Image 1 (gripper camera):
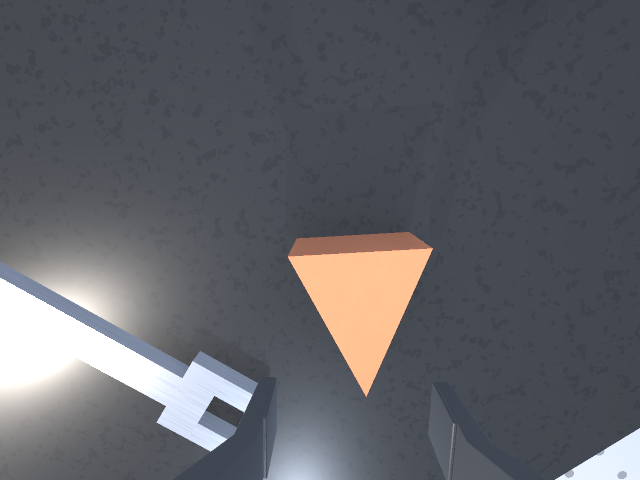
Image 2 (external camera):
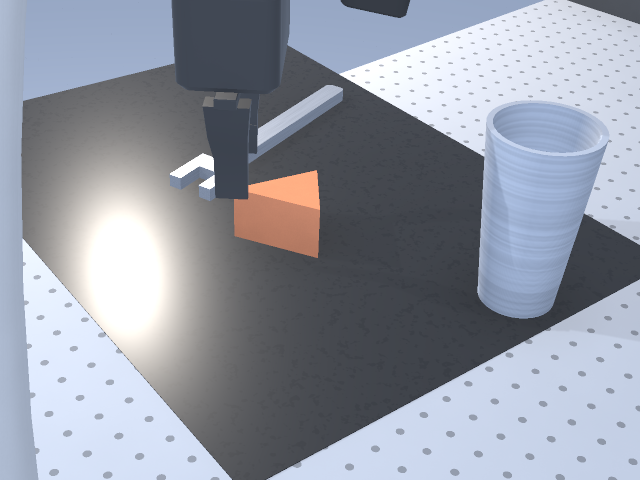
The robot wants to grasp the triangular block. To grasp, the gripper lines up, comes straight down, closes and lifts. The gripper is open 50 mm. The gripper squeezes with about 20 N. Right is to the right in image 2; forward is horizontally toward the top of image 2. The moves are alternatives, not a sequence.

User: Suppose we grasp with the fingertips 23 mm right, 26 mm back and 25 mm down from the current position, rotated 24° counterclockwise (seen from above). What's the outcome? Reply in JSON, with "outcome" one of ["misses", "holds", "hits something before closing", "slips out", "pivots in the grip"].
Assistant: {"outcome": "hits something before closing"}

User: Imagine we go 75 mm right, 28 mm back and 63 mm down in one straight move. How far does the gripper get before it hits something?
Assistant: About 37 mm

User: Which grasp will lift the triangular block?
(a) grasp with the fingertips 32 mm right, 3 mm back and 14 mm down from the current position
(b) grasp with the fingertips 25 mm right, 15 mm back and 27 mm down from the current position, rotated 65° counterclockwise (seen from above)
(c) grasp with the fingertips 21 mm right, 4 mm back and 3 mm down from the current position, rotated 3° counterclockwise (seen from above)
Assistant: (a)

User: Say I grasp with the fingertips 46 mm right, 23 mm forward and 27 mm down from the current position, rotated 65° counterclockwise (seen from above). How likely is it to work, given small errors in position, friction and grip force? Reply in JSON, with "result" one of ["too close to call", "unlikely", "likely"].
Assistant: {"result": "too close to call"}

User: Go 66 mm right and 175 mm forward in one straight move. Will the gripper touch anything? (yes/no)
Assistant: no
